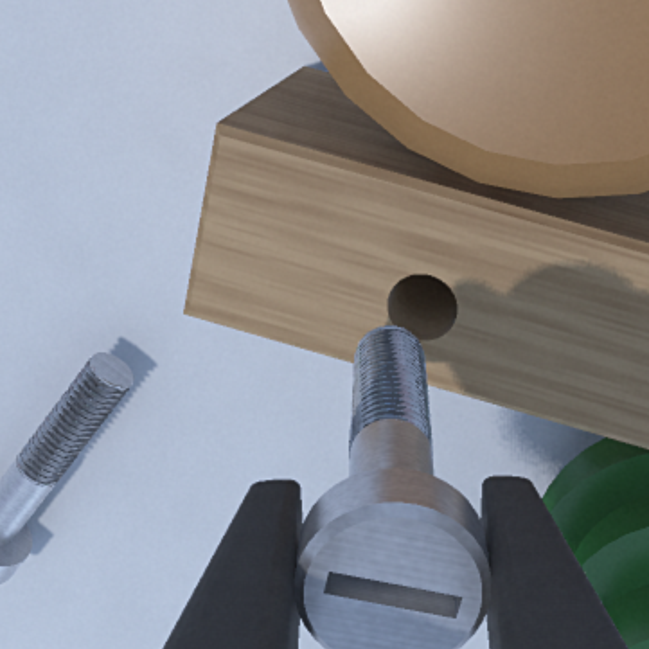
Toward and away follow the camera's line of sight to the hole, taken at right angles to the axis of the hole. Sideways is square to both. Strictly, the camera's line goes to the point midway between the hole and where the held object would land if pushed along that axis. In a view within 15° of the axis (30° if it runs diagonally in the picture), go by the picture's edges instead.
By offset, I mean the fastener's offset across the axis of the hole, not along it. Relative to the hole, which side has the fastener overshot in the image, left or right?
Left

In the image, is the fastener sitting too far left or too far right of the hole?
Left

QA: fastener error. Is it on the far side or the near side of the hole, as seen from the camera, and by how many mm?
Far side, 4.0 mm

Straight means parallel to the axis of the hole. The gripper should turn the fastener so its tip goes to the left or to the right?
So the tip goes to the right.
